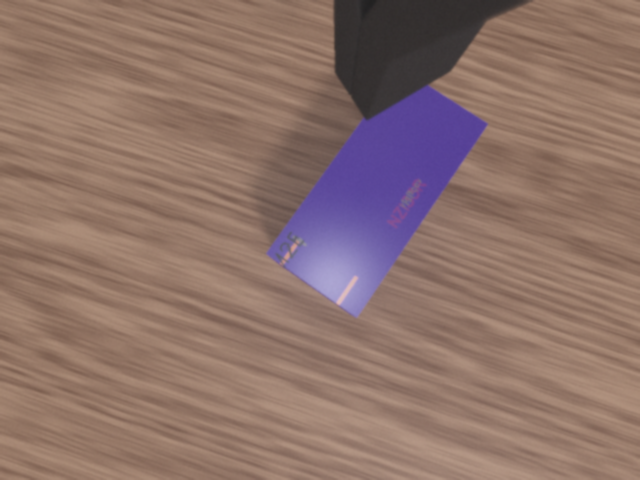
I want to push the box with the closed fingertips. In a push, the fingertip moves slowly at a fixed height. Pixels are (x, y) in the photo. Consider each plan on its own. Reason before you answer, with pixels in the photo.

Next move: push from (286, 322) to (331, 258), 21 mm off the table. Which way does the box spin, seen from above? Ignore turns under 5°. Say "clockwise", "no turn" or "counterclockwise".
Center of mass: (373, 199)
The line of the push goes through the center of mass.
That leaves almost no lever to turn it.
Answer: no turn

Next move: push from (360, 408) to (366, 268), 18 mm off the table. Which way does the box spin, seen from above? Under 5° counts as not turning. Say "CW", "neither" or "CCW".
Center of mass: (373, 199)
Looking along the push, its line passes 2 mm left of the center of mass.
The fingertip meets that side 58° from head-on, so it slides along it, and the force ends up left of the center of mass.
That turns it clockwise.
Answer: CW

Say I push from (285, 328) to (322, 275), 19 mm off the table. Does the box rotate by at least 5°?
Center of mass: (373, 199)
Looking along the push, its line passes 1 mm right of the center of mass.
That leaves almost no lever to turn it.
Answer: No
